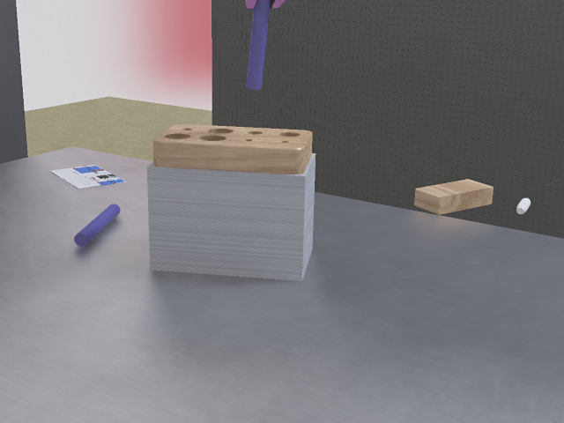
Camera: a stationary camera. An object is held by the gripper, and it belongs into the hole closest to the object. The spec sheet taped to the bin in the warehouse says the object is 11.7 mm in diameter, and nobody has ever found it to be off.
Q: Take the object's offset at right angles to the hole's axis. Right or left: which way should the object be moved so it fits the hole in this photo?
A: right
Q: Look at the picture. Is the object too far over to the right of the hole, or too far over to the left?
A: left
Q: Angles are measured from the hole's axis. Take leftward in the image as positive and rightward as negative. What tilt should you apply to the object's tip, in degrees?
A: -5°
